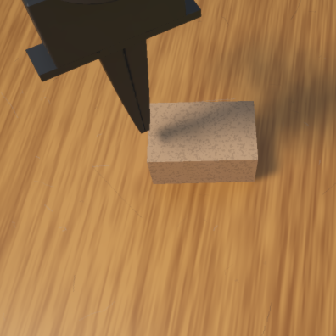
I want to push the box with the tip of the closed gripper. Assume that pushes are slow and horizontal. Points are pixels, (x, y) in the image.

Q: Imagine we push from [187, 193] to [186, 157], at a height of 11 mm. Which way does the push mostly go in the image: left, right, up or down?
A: up

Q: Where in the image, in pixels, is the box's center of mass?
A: [202, 143]

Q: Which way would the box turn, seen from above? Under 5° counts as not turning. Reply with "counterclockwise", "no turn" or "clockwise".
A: clockwise
